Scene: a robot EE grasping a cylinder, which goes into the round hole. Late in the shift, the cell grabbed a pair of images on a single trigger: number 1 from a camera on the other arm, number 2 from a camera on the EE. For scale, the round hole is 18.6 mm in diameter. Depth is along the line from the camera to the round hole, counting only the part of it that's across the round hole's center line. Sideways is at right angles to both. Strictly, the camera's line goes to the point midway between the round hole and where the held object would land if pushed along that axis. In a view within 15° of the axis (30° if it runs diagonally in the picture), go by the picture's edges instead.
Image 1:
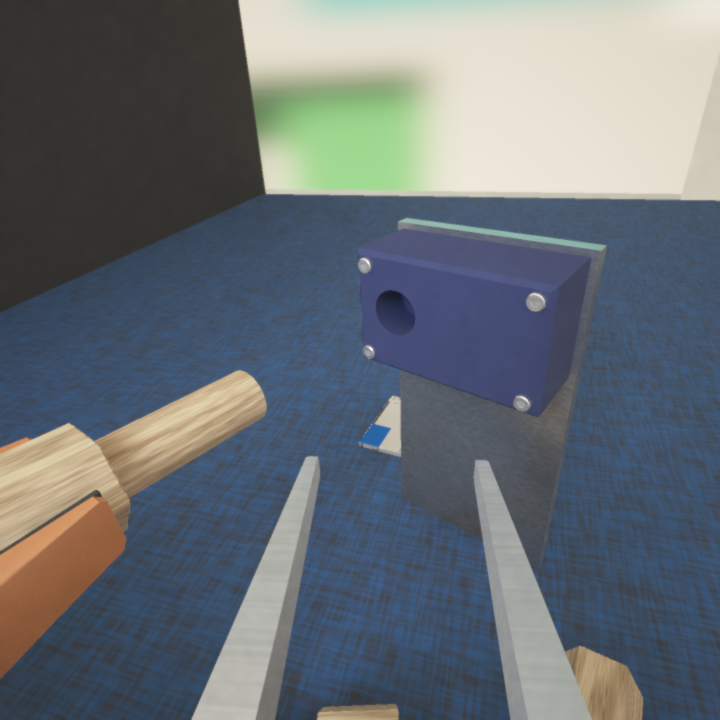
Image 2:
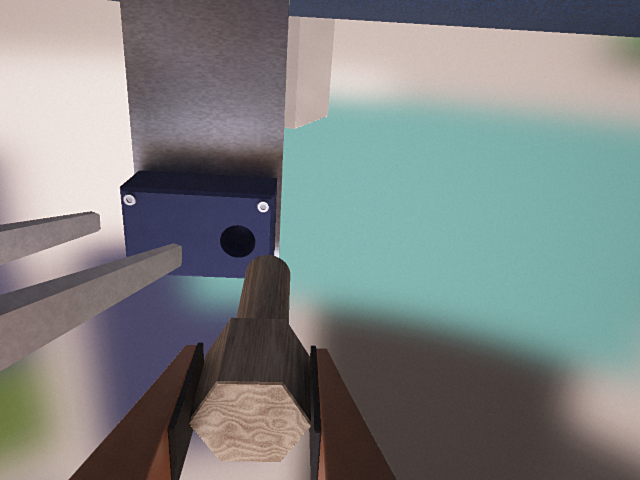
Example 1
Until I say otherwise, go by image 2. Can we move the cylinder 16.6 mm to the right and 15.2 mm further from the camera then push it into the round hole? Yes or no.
No. That move goes the wrong way. Tilt the cylinder's back end 2 degrees nearer to the camera, pivoting on its tip. Move the cylinder 16.6 mm to the left and 15.2 mm further from the camera. Then slide it straight in.
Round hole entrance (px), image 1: [394, 313]
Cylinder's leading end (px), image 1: [248, 395]
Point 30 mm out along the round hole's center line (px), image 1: [344, 343]
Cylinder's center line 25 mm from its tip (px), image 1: [183, 430]
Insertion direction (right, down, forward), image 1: [0.61, -0.41, 0.67]
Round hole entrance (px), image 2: [237, 241]
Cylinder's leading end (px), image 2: [268, 274]
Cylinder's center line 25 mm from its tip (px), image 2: [264, 309]
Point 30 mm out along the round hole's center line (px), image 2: [230, 267]
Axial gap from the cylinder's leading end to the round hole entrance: 59.4 mm
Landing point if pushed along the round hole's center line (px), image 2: [274, 222]
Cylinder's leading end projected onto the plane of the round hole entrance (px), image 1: [358, 329]
